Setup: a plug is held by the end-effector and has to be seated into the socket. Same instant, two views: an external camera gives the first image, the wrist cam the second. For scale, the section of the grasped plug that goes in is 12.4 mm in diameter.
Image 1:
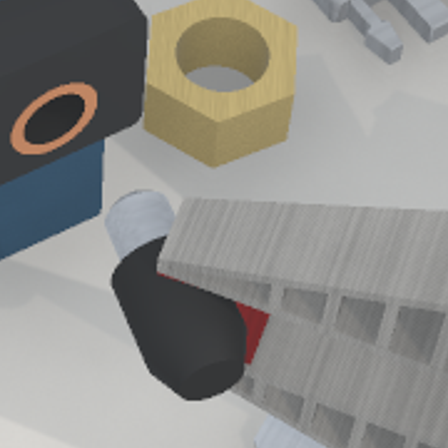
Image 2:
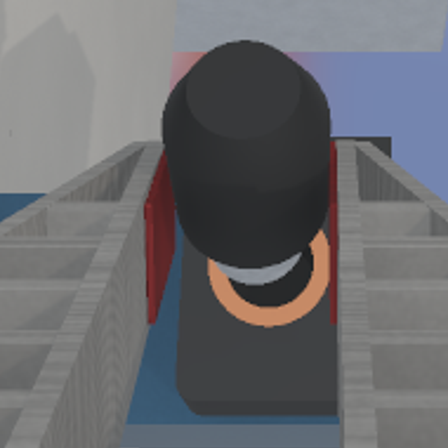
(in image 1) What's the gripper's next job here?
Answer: Tilt the plug's rear end 9.0 degrees to the right and 3.9 degrees further from the camera, pivoting on its tip. Move the plug 2.9 mm to the left and 1.9 mm nearer to the camera. Then push it straight in.
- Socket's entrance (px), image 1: [54, 119]
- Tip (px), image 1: [132, 205]
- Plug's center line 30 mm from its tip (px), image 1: [192, 338]
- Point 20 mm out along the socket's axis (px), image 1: [108, 197]
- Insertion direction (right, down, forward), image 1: [-0.49, -0.77, 0.40]
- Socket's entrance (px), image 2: [269, 263]
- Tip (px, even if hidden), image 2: [256, 244]
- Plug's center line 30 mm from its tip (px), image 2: [247, 131]
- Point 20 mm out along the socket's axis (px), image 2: [263, 226]
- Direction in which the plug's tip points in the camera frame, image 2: [-0.01, 0.63, 0.78]
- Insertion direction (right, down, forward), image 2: [0.00, 0.48, 0.87]
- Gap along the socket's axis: 23.3 mm
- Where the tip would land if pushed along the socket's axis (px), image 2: [264, 285]
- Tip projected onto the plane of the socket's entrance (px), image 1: [70, 114]
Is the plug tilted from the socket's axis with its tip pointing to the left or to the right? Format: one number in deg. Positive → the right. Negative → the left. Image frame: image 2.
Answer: -0.4
